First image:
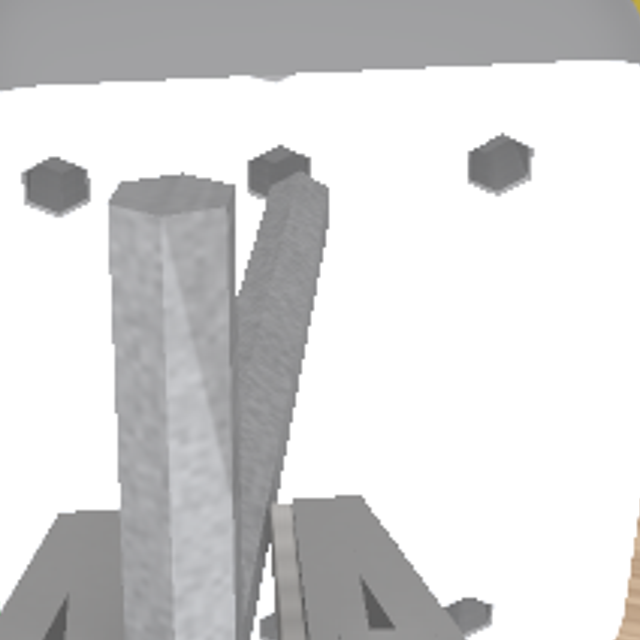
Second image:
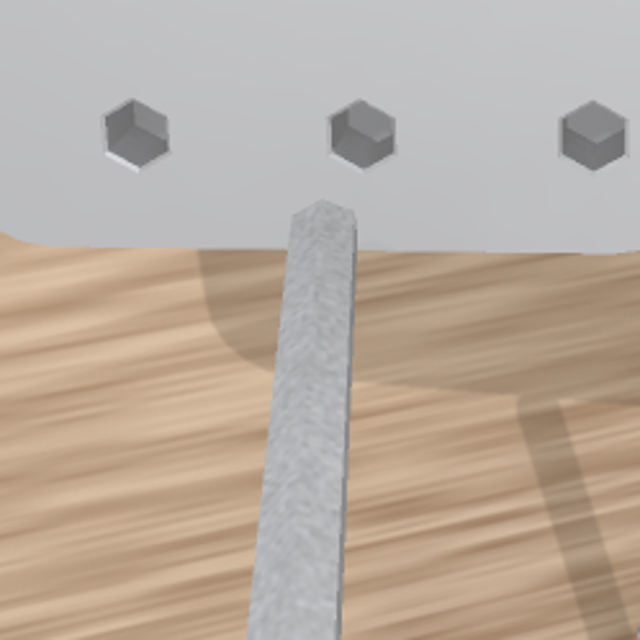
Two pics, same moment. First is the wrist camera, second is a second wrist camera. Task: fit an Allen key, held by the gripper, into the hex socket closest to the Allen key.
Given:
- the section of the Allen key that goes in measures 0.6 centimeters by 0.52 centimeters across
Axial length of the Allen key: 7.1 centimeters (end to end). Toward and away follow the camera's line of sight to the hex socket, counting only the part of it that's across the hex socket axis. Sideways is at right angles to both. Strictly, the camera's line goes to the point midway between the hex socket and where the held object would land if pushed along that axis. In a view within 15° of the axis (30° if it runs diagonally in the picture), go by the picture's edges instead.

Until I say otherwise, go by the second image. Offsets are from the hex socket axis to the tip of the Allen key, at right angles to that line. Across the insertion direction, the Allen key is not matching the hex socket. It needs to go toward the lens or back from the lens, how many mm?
Toward the lens, 4 mm.
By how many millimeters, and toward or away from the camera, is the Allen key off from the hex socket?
4 mm away from the camera.
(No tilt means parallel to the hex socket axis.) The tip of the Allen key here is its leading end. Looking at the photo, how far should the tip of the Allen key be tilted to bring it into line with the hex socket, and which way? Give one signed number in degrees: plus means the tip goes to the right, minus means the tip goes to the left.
16°
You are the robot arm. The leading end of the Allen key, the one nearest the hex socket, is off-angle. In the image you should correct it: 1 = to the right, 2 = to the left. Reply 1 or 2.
1
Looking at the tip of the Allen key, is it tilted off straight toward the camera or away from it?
Toward
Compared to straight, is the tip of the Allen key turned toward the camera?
Yes
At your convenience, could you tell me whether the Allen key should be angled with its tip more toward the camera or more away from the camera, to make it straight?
Away
